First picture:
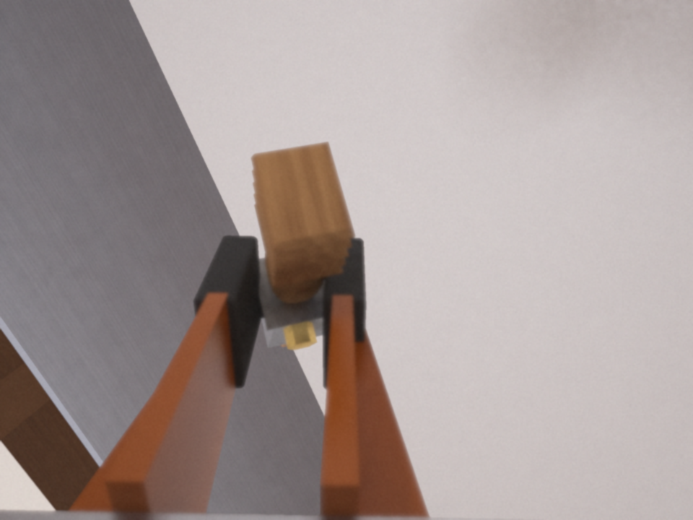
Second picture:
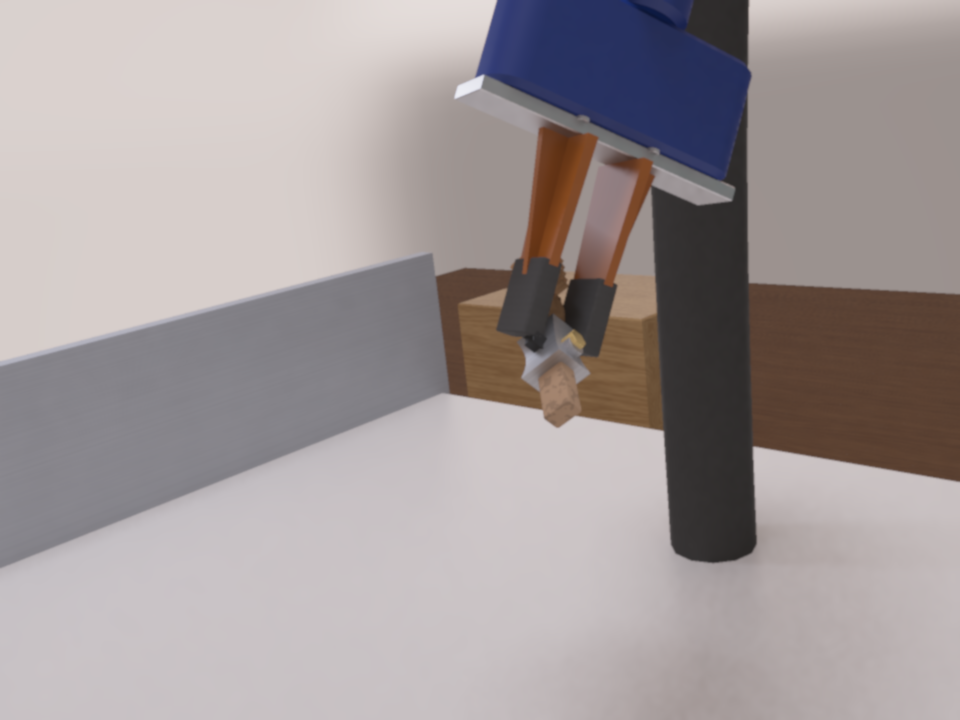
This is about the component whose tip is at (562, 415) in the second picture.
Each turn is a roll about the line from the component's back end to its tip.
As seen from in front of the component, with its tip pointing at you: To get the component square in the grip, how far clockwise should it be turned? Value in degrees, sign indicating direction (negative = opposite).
-16
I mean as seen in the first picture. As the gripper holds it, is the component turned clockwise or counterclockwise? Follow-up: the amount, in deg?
Counterclockwise, 16°
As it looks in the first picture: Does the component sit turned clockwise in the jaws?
No
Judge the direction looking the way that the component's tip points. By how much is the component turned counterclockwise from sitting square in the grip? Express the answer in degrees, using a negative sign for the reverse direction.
16
